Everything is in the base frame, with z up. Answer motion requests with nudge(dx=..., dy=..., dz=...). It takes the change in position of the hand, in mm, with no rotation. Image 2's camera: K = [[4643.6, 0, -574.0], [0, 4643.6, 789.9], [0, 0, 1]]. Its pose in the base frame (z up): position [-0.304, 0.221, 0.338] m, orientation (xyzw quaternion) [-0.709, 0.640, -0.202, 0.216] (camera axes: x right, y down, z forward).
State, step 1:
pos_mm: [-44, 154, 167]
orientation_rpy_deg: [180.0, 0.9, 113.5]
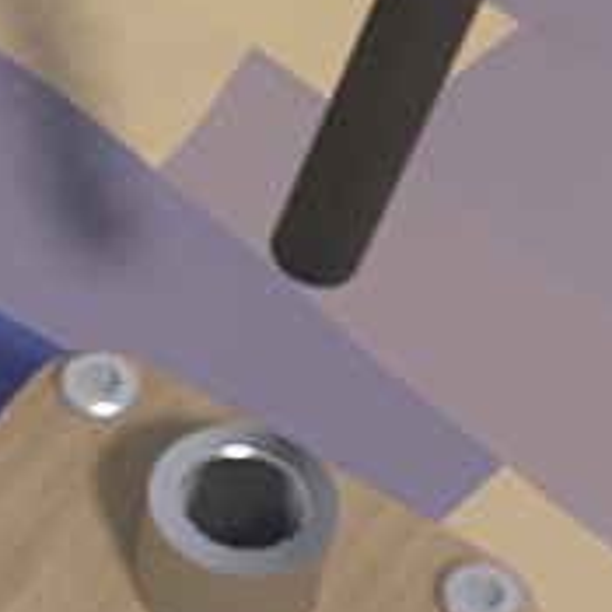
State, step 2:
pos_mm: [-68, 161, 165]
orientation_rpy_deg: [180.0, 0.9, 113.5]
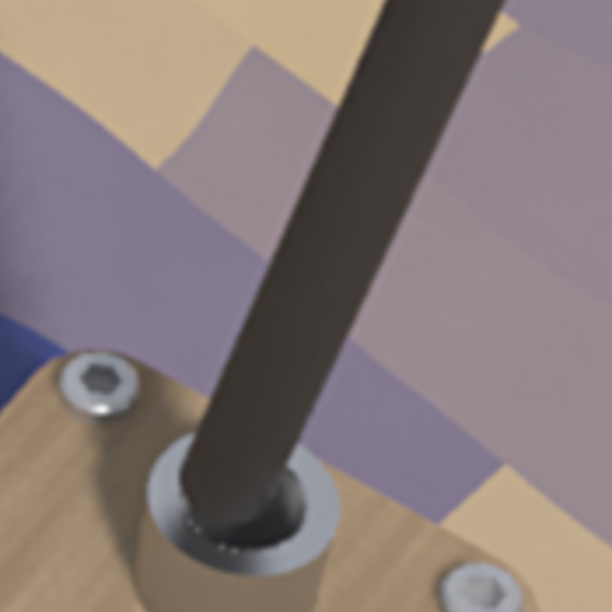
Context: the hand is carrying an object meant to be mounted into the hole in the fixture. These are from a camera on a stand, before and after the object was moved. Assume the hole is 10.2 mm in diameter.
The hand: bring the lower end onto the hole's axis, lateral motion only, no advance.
nudge(dx=1, dy=-2, dz=0)
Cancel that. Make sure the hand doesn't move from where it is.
nudge(dx=0, dy=0, dz=0)
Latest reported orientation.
[180.0, 0.9, 113.5]
